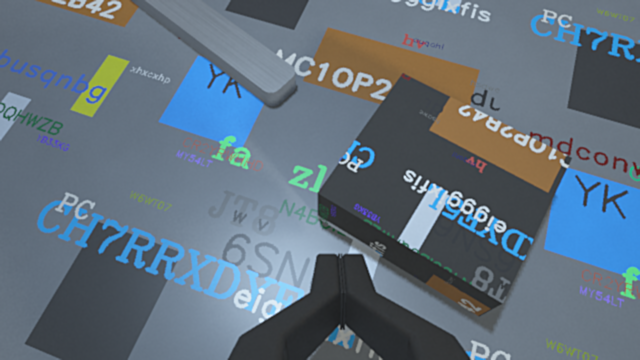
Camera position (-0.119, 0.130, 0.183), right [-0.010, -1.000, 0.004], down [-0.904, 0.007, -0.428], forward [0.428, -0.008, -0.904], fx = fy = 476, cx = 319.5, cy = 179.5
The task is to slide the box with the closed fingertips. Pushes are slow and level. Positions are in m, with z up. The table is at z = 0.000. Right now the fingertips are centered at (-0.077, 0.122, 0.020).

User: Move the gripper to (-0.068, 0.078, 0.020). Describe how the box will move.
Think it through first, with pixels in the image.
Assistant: The push goes from (339, 270) to (460, 245).
In the image, it goes mostly right.
The center of mass is at (439, 189). Projected to the push's height, it's at (443, 181).
The push's line passes below the center of mass.
Pushing right, below the center of mass, turns it counterclockwise.
Answer: It slides, and turns counterclockwise by about 25° (seen from above).
